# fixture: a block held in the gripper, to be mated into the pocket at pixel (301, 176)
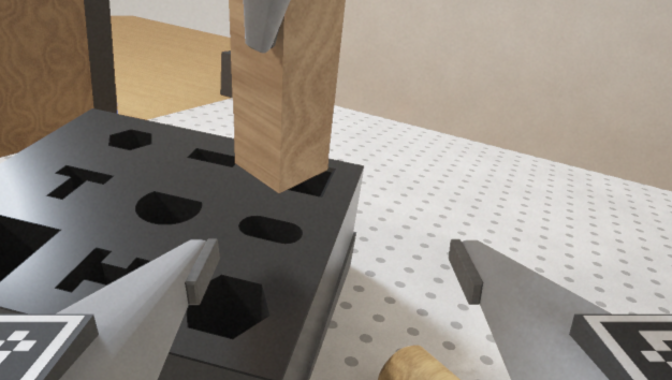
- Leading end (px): (281, 167)
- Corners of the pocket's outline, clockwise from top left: (284, 159), (332, 169), (319, 195), (268, 183)
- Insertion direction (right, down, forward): [-0.11, 0.78, 0.61]
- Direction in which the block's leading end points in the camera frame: [-0.10, 0.75, 0.65]
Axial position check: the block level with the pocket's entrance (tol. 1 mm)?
No
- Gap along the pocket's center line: 27.0 mm
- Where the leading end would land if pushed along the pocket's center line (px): (278, 235)
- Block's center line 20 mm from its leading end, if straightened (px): (284, 107)
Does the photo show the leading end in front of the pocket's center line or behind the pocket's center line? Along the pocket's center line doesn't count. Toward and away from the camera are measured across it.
In front
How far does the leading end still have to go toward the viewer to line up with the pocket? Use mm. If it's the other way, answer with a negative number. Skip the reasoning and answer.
-40.4
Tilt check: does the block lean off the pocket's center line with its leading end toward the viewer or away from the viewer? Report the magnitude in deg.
3° away
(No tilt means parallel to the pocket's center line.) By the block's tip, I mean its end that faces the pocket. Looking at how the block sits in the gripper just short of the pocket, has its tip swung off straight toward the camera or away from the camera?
Its tip has swung 3° away from the camera.
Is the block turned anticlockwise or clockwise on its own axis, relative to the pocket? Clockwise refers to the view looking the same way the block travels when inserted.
Clockwise
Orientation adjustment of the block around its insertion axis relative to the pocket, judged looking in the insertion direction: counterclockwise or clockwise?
counterclockwise
